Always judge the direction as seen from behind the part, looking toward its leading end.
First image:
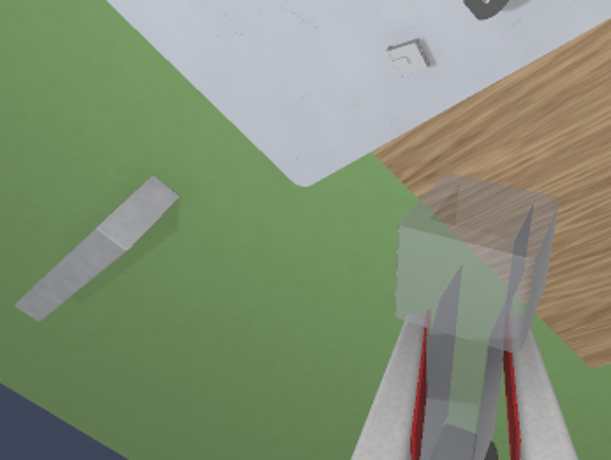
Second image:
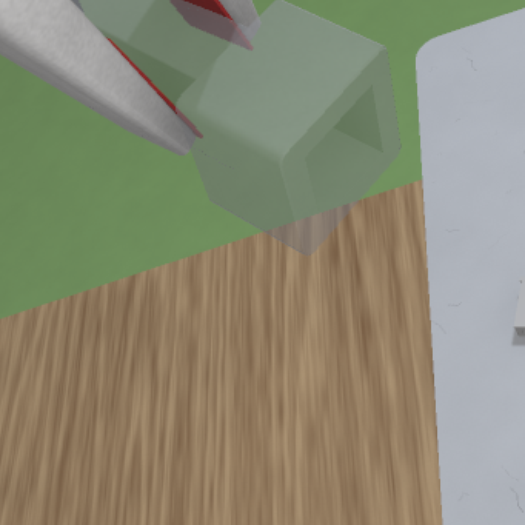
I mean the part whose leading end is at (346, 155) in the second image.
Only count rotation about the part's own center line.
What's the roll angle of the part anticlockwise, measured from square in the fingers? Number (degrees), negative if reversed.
+18
